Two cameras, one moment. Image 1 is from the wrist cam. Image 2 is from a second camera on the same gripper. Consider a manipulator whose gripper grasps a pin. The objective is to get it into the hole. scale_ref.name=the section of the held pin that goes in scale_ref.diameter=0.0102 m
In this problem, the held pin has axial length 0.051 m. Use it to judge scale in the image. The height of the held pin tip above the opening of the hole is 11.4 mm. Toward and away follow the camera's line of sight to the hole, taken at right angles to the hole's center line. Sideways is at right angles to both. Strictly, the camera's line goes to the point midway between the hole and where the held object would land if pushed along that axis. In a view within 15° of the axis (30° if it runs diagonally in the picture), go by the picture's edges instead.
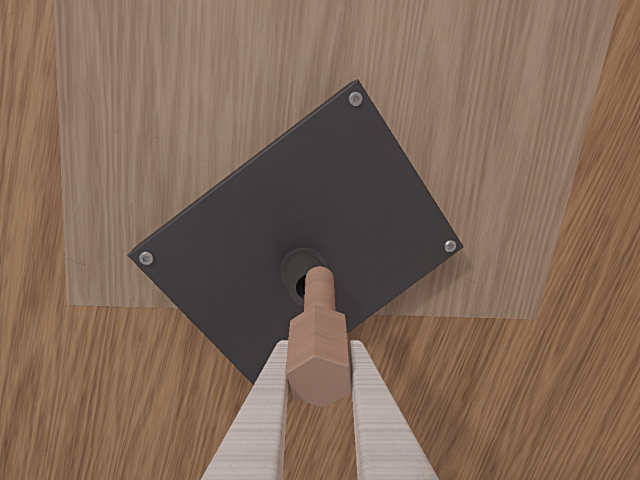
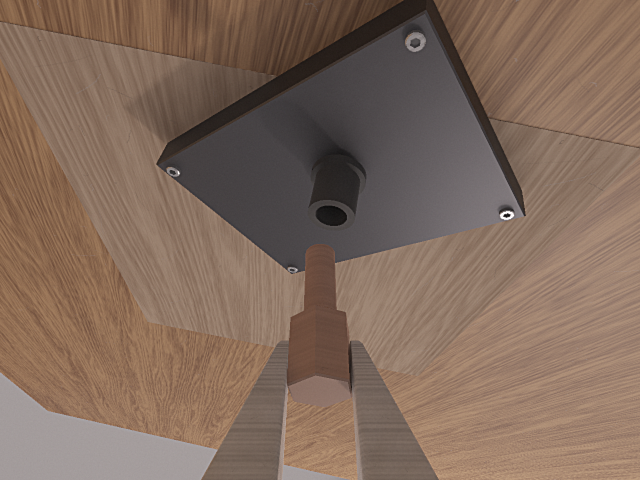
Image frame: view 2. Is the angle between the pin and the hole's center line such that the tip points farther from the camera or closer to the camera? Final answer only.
farther
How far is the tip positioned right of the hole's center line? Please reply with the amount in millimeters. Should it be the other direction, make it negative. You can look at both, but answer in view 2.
-1.2
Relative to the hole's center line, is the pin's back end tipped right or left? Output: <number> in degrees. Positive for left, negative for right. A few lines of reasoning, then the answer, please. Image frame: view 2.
Tip at (320, 254)
50 mm back along its center line: (320, 389)
If it were straight, that would be at (291, 400)
The difference has a component of 25.6 px right
At about 3.67 px/mm, that's 25.6 / 3.67 = 7.0 mm
Its back end leans asin(7.0 / 50) = 8° that way, so its tip points left
Final answer: -8
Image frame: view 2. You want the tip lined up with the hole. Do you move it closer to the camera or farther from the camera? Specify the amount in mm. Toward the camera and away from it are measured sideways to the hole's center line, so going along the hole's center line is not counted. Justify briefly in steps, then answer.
View 2: tip at (320, 254), hole at (331, 216)
View 1: tip at (319, 278), hole at (310, 287)
Let g be the gap along the axis, d the offset away from view 2's camera, and s the offset to the right in view 2
s ≈ -1.2 mm
In view 2 it looks 13.8 mm out along the axis: 0.78 g + 0.62 d = 13.8
In view 1 it looks -1.6 mm out along the axis: 0.4 g - 0.83 d - 0.38 s = -1.6
Solving: g = 11.4 mm, d = 8.0 mm
Final answer: closer, 8.0 mm
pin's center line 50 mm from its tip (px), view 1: (319, 381)
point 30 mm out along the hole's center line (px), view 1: (322, 321)
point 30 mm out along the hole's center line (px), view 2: (316, 290)
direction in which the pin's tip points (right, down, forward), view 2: [0.00, -0.69, 0.72]
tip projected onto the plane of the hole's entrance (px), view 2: (325, 228)
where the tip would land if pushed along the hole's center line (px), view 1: (315, 268)
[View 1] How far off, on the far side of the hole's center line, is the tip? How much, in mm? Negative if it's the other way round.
-6.5
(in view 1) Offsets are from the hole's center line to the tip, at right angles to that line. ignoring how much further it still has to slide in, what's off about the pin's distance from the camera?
it's too close
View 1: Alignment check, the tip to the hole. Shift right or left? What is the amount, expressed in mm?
left, 4.6 mm
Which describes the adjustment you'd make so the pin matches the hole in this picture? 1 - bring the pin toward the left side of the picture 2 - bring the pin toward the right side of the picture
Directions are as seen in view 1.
1
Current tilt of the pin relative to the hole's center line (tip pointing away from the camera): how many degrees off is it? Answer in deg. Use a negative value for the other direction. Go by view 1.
-7
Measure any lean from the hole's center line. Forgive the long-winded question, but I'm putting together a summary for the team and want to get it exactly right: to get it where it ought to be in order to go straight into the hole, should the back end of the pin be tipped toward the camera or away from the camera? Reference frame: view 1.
Toward
